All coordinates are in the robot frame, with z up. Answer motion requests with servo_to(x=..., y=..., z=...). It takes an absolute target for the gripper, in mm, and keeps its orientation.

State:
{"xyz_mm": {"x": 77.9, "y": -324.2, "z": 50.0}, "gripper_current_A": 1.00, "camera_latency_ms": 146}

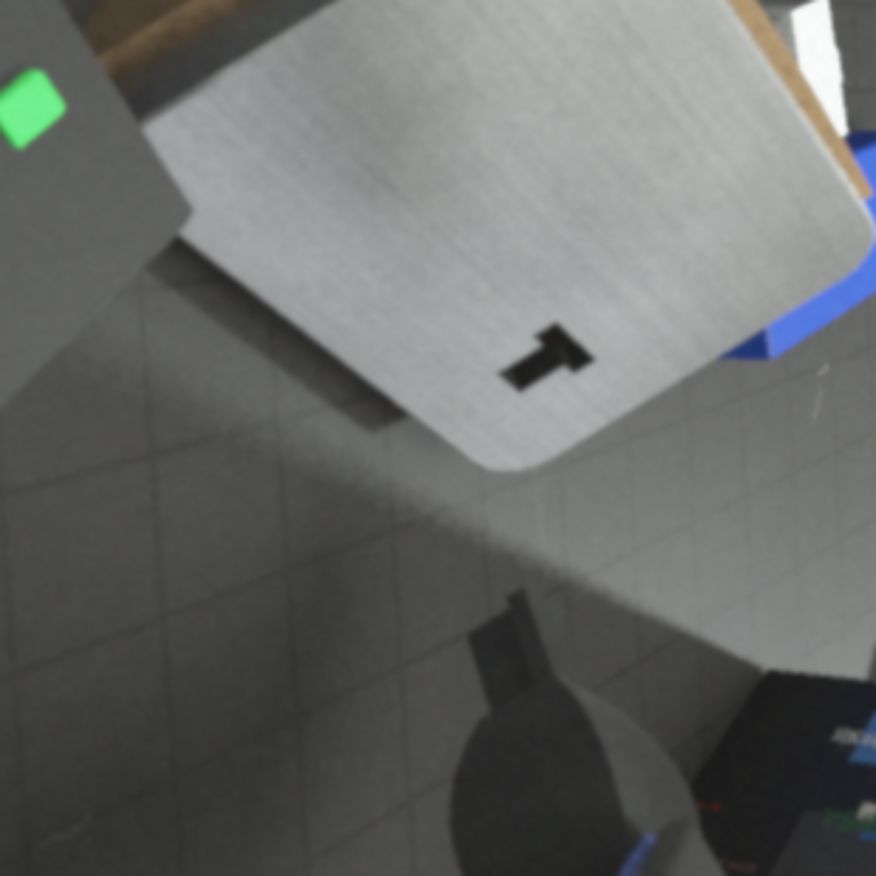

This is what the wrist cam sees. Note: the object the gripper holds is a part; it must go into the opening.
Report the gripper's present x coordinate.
77.9
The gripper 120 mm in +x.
servo_to(x=197.9, y=-324.2, z=50.0)
